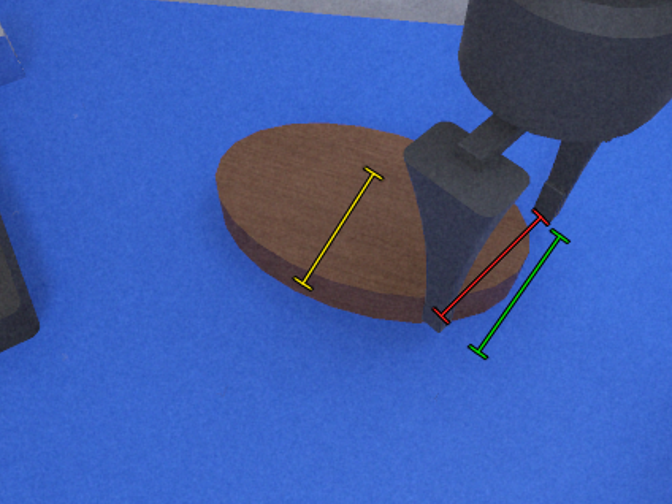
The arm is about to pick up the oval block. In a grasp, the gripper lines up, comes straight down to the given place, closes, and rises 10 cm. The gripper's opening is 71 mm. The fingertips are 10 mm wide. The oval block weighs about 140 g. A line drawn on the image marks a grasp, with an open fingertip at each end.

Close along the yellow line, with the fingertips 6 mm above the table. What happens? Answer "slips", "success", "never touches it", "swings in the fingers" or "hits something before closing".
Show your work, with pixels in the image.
Open fingertips: (302, 283) and (373, 173)
Way in: a finger hits the oval block at (303, 269).
Answer: hits something before closing
